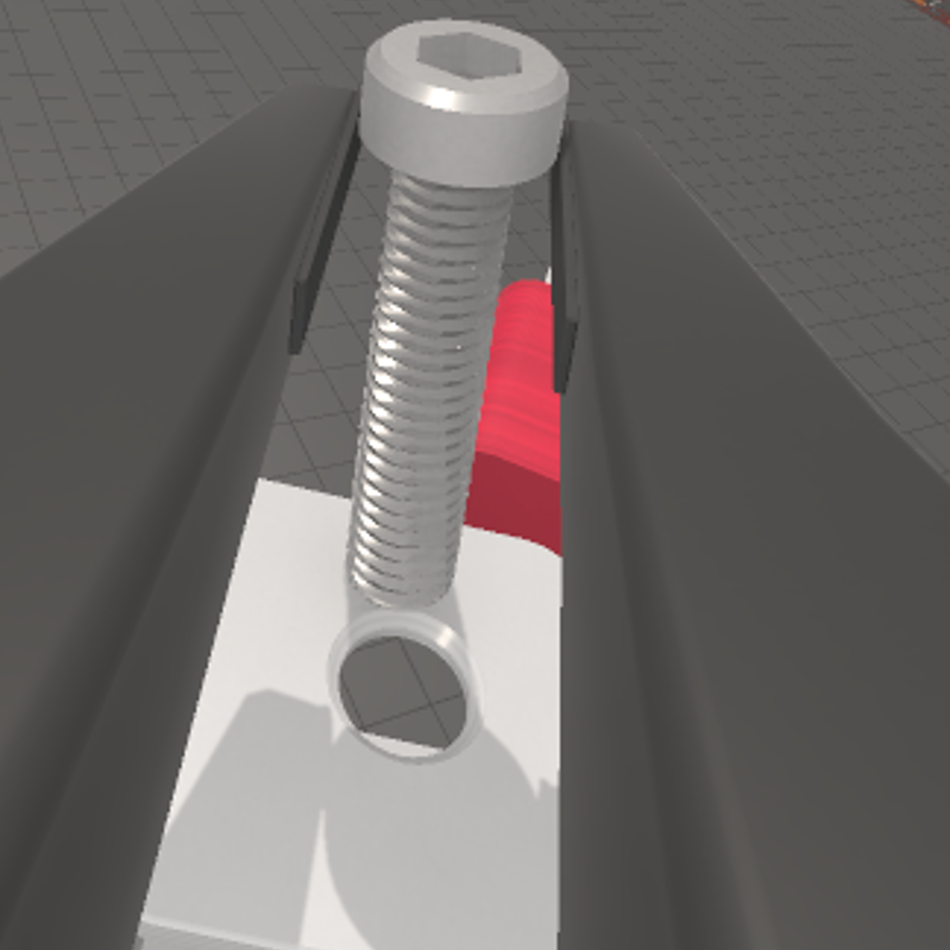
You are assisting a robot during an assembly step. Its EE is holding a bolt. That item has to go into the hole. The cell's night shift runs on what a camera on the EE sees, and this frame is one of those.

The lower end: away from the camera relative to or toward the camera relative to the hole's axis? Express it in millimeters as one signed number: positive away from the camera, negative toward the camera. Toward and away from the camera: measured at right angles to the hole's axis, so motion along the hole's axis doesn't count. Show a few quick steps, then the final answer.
Lower end at (400, 567), hole at (407, 681)
Gap along the axis ≈ 1.0 mm
Pushed straight in, it lands at (397, 574)
Its miss has a component of 93.6 px away from the camera
Scale that way ≈ 8.41 px/mm
Offset = 93.6 / 8.41 = 11.1 mm
=> 11.1
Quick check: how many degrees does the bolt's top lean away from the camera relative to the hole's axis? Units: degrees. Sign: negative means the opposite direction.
0
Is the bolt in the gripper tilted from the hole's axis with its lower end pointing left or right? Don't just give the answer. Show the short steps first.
Lower end at (400, 567)
50 mm back along its center line: (456, 147)
If it were straight, that would be at (535, 172)
The difference has a component of 82.7 px left
At about 10.88 px/mm, that's 82.7 / 10.88 = 7.6 mm
Its top leans asin(7.6 / 50) = 9° that way, so its lower end points right
=> right
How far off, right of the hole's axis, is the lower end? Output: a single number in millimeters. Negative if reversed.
-4.5
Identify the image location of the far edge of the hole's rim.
(425, 626)
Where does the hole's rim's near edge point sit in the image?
(387, 741)
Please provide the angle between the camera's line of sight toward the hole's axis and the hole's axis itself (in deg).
40°
